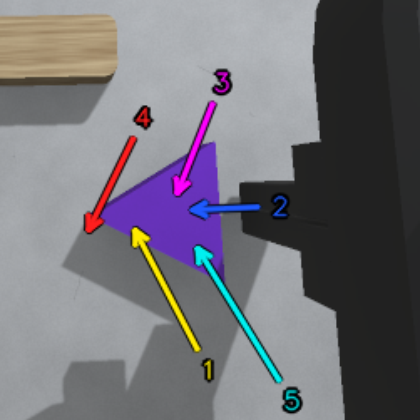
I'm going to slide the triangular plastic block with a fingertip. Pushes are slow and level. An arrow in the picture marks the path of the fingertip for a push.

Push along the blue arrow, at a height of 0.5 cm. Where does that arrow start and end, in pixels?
From (257, 207) to (192, 209)

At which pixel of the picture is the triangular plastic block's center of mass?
(172, 211)

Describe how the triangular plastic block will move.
It slides along with almost no turn.
